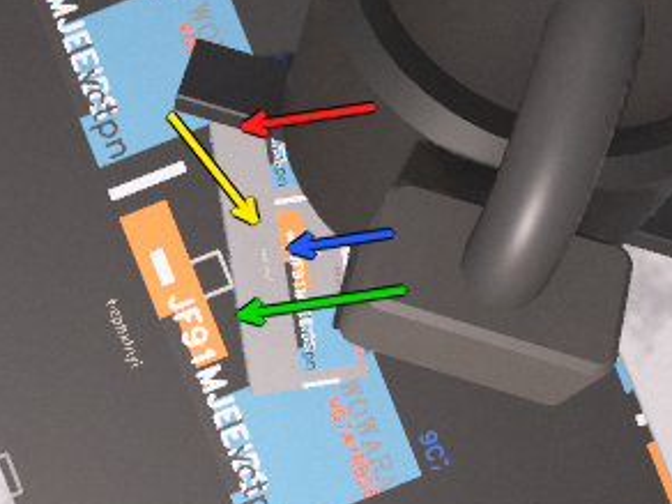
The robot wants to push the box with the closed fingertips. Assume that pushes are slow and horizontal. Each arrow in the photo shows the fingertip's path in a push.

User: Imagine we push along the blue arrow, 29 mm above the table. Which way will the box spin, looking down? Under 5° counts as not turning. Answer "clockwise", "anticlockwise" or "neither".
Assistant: neither
